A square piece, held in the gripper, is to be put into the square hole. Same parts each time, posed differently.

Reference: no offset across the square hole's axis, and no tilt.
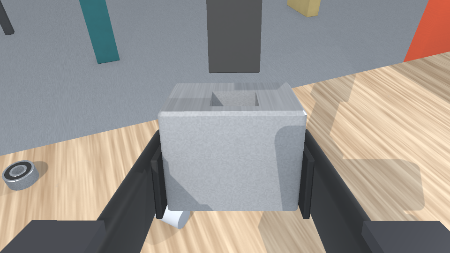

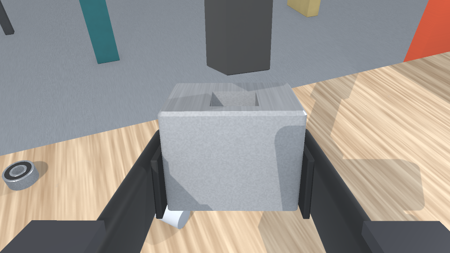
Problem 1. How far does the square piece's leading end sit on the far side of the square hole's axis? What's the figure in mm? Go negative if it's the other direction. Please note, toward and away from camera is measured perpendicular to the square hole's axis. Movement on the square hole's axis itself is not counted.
2.0
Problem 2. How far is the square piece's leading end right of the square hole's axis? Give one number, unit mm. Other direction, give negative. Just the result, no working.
1.1
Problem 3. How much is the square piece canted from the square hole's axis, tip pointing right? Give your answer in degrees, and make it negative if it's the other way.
0
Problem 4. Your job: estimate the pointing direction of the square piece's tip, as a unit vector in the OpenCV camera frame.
[0.01, 0.92, 0.40]
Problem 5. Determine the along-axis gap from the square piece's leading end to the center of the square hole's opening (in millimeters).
10.7 mm

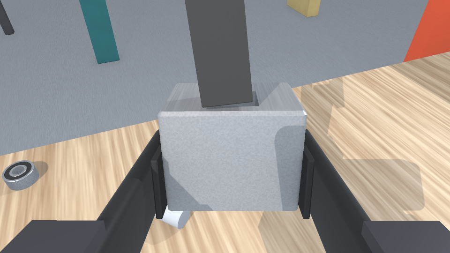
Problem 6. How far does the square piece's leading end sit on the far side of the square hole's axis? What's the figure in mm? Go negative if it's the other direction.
-5.3
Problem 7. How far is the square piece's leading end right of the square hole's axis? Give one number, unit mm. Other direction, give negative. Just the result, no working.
-2.5
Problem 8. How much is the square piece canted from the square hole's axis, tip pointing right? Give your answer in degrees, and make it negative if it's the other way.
6
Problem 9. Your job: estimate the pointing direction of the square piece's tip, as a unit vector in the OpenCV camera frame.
[0.12, 0.91, 0.40]
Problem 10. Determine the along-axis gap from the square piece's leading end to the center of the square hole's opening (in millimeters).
2.2 mm

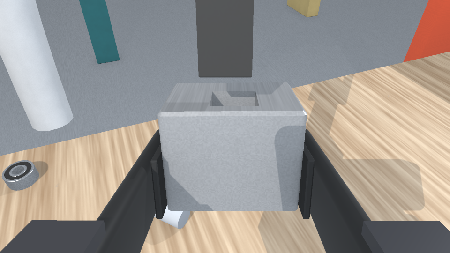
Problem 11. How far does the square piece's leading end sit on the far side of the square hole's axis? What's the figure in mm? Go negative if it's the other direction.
-5.3
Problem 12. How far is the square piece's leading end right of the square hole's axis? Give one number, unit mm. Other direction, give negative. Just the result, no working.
-2.7
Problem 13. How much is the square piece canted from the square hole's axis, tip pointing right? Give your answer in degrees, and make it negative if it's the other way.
0
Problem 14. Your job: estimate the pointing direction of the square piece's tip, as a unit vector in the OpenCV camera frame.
[0.01, 0.93, 0.36]
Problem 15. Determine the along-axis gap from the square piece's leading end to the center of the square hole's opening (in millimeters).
10.9 mm

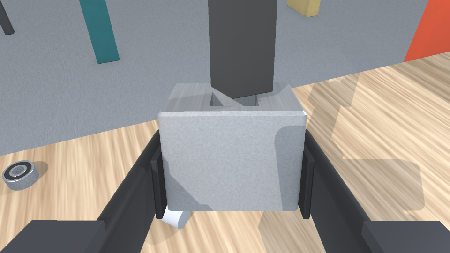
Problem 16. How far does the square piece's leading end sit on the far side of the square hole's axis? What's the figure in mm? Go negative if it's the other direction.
2.2
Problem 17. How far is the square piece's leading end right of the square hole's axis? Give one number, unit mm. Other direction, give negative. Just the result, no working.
2.5
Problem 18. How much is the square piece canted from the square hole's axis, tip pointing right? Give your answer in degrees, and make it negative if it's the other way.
0
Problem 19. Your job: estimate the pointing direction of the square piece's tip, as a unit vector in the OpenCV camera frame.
[0.01, 0.91, 0.40]
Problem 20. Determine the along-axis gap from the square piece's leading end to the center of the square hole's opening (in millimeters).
2.6 mm

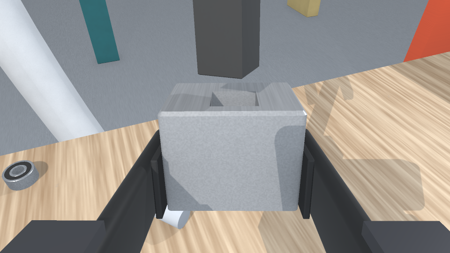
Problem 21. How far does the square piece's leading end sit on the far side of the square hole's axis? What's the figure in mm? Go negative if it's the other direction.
2.0
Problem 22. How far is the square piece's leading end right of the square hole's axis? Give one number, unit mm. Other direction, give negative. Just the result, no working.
-1.6
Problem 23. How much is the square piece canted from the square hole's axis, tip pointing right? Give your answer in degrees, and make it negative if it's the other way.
1
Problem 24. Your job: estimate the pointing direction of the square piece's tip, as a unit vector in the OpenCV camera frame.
[0.03, 0.90, 0.43]
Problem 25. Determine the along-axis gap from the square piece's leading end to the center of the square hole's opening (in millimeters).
9.7 mm

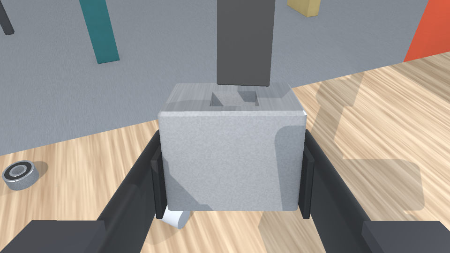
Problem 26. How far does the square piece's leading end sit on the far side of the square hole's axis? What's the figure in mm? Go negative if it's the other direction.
-4.7
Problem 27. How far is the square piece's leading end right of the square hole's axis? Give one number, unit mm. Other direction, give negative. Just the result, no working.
3.5
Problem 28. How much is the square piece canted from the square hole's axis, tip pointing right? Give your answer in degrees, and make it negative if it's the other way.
-1
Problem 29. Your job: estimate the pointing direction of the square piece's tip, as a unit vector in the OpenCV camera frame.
[-0.01, 0.93, 0.36]
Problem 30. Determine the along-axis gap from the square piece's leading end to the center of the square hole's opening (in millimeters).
8.1 mm

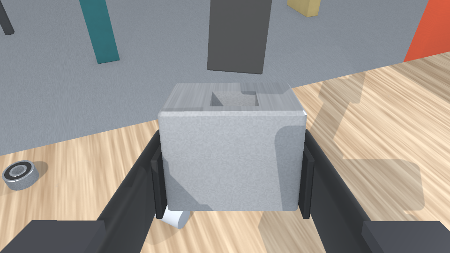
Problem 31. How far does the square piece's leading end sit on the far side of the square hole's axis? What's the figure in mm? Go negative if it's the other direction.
-8.3
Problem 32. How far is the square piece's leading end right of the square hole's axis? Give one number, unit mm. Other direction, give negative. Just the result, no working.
0.1
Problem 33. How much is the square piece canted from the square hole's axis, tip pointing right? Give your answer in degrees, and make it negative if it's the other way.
-5
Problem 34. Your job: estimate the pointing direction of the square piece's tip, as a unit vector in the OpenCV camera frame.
[-0.08, 0.90, 0.43]
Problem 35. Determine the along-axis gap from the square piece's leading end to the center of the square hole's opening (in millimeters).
14.0 mm
